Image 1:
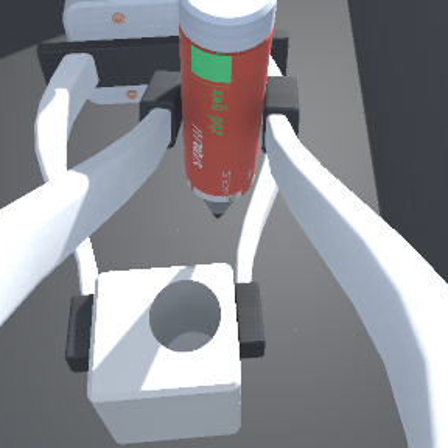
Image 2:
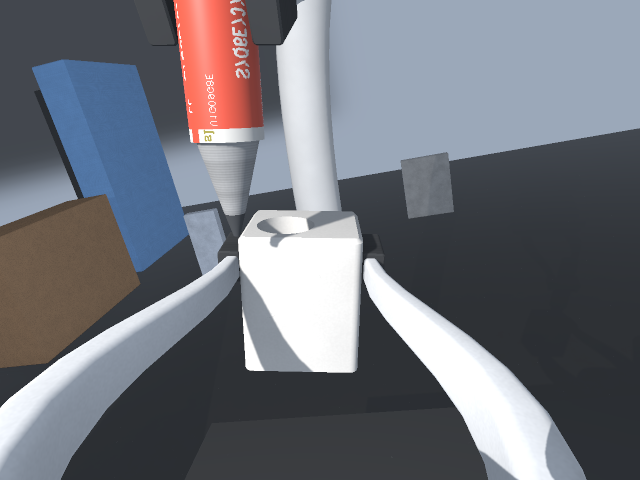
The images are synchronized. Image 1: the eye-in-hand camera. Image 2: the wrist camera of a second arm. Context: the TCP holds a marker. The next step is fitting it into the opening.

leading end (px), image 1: (217, 215)
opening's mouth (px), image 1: (185, 314)
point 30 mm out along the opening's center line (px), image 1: (177, 268)
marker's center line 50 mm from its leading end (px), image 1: (222, 119)
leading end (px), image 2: (237, 235)
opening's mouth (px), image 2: (285, 224)
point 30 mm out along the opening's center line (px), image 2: (284, 136)
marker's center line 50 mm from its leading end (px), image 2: (219, 40)
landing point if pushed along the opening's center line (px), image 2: (238, 252)
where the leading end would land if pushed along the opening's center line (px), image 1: (218, 223)

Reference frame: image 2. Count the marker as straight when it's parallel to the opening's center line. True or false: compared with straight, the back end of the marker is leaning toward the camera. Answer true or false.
false

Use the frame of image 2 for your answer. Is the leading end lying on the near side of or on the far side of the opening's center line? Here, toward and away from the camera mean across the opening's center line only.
near side

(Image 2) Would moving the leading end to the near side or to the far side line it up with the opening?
far side

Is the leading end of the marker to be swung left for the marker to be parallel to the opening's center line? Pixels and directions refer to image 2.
yes

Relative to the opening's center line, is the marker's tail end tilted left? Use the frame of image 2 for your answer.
yes
